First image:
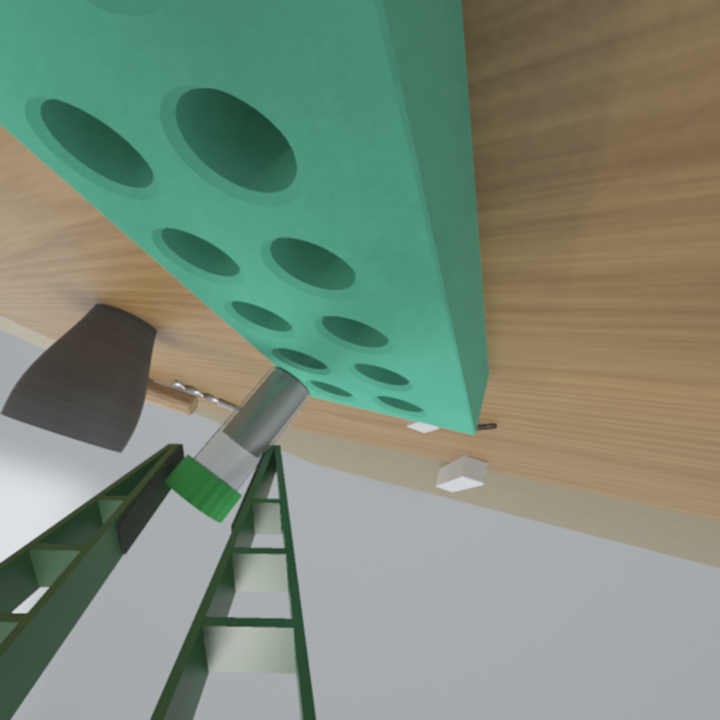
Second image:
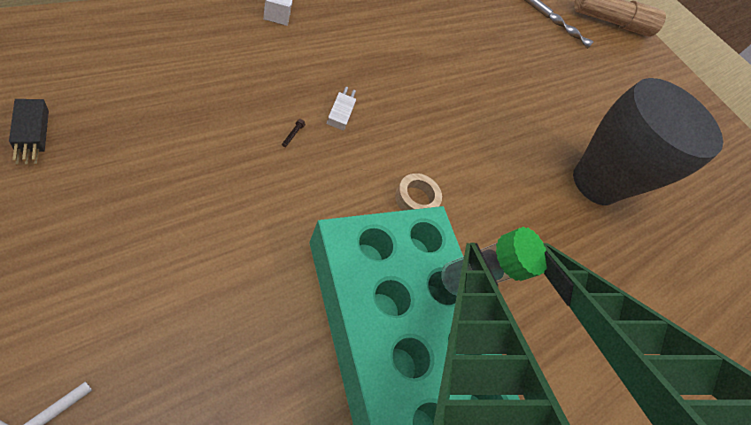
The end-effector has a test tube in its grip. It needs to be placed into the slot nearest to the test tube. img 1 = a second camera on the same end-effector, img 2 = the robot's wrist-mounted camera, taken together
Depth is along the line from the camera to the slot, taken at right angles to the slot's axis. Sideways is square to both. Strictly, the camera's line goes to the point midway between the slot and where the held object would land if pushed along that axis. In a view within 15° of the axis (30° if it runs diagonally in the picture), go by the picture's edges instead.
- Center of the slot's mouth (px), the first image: (301, 362)
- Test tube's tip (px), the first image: (292, 380)
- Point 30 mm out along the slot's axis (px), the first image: (265, 454)
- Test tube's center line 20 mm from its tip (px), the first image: (250, 432)
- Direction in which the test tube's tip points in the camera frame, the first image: [0.57, -0.74, 0.36]
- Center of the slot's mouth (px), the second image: (446, 286)
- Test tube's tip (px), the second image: (453, 279)
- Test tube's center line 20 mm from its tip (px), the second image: (485, 267)
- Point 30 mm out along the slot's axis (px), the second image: (476, 259)
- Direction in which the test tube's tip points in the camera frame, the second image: [-0.55, 0.35, 0.75]
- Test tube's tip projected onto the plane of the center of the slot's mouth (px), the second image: (447, 284)
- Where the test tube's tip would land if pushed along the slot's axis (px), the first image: (299, 362)
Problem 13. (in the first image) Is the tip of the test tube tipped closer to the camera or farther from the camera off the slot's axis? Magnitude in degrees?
1° farther
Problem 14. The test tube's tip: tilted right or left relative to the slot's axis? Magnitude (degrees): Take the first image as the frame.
18° right
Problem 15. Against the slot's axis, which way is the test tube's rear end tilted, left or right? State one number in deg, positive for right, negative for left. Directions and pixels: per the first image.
-18
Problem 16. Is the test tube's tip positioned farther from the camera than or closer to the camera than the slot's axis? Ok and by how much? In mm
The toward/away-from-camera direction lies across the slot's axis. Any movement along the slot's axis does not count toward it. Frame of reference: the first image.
1 mm farther
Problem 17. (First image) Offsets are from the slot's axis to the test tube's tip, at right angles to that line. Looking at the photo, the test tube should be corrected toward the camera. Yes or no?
Yes
